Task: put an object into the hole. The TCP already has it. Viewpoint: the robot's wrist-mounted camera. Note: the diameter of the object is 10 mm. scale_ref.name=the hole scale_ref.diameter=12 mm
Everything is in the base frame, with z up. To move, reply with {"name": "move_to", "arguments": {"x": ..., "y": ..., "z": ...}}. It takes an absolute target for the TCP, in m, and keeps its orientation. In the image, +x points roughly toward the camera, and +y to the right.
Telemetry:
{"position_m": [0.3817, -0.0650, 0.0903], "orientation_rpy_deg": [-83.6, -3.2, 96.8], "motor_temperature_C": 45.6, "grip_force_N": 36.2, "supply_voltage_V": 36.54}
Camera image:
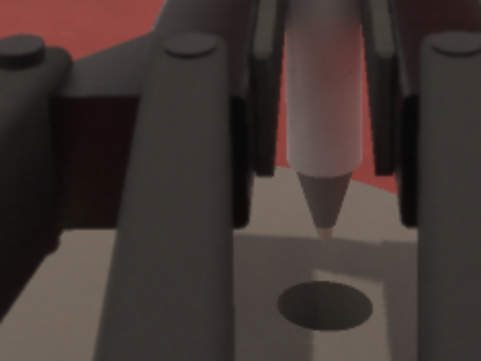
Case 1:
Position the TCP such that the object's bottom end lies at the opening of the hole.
{"name": "move_to", "arguments": {"x": 0.3952, "y": -0.0634, "z": 0.0889}}

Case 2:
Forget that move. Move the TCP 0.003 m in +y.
{"name": "move_to", "arguments": {"x": 0.3817, "y": -0.0620, "z": 0.0903}}
